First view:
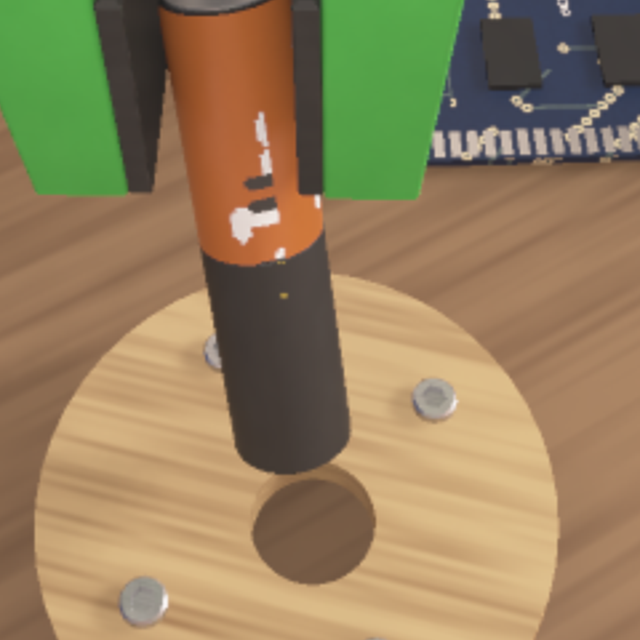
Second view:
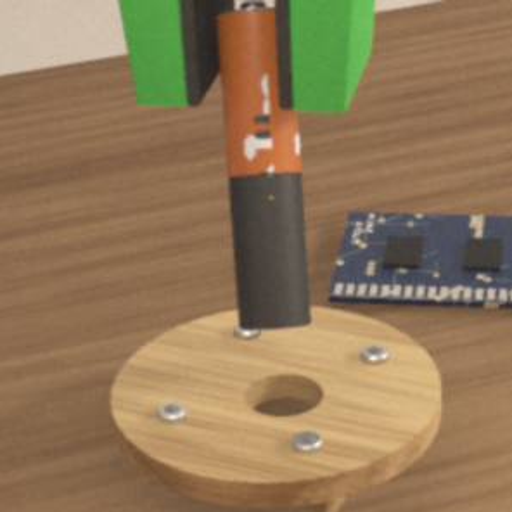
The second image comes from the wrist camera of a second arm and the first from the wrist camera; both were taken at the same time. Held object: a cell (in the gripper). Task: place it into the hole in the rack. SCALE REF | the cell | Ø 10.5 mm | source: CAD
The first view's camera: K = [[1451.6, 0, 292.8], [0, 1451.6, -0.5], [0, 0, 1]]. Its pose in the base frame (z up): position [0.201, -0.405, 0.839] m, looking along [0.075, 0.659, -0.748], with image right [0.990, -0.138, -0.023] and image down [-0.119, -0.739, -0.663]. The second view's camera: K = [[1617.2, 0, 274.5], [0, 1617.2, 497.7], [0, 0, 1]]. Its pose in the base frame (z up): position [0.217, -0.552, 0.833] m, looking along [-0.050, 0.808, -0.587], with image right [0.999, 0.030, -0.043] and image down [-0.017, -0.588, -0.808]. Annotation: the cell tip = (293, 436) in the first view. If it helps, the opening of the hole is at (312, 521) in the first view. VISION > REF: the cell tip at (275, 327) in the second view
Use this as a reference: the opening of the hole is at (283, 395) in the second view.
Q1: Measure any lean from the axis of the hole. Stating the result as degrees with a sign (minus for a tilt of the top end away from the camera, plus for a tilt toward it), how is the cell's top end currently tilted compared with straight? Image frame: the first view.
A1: -25.5°
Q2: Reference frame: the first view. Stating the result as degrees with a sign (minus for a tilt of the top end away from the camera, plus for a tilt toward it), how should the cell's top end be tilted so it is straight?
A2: +25.5°
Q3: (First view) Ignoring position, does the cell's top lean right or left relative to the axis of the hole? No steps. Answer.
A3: left
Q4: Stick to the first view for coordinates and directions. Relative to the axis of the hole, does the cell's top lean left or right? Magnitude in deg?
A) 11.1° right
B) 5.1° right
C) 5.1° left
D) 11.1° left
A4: C
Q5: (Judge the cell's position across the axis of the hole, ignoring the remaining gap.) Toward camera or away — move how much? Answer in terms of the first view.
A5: 4.2 mm toward the camera.
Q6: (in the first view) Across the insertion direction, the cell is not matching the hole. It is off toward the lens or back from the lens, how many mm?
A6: Back from the lens, 4.2 mm.
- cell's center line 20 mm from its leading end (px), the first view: (263, 246)
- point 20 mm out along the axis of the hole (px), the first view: (309, 424)
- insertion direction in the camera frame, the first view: [0.02, 0.66, 0.75]
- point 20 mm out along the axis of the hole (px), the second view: (278, 272)
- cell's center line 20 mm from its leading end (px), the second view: (265, 186)
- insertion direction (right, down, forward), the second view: [0.04, 0.81, 0.59]
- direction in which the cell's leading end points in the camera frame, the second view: [0.07, 0.98, 0.17]
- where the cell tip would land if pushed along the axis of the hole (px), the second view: (277, 379)
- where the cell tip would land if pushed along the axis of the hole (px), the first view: (295, 477)
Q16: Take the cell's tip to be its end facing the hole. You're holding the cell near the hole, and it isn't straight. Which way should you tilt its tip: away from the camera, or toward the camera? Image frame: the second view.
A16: away
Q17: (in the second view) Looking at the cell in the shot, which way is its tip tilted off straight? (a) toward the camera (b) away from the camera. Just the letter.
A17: a
